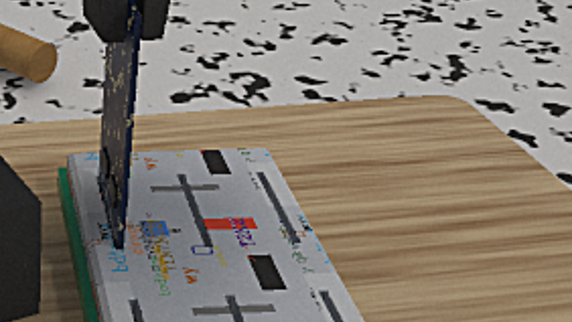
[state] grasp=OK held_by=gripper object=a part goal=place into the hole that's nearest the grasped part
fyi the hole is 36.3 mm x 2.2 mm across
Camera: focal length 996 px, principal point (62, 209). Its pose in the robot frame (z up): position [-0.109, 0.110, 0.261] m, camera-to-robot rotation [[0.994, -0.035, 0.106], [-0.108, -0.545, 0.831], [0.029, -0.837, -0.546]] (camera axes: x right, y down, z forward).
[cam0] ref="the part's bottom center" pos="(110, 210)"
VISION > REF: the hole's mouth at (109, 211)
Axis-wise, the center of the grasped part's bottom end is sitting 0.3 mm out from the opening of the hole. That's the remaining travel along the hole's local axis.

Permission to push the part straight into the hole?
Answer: Yes. It's lined up and straight, so slide it straight in.

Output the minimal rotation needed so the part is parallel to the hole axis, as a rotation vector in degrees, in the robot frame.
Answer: [-1, 0, 0]

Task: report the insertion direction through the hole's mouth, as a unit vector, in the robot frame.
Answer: [0.00, 0.00, -1.00]

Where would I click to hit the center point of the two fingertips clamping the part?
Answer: (122, 26)

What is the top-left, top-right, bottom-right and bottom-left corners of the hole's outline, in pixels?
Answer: (96, 176), (103, 176), (124, 249), (115, 249)

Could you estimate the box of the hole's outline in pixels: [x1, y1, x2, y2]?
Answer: [96, 176, 124, 249]

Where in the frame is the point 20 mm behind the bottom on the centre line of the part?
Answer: (114, 146)

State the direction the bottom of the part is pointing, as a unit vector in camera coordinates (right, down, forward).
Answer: [-0.03, 0.83, 0.56]

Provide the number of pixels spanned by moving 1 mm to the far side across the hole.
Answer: 2.0

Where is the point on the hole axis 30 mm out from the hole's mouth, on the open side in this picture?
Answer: (115, 112)

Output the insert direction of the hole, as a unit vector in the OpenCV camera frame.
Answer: [-0.03, 0.84, 0.55]

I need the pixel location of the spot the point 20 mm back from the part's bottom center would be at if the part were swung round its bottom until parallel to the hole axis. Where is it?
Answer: (114, 145)

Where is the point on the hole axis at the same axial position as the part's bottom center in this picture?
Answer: (109, 210)

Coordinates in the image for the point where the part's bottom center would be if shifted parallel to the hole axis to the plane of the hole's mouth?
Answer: (110, 211)

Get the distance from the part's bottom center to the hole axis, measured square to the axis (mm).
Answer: 0.3 mm
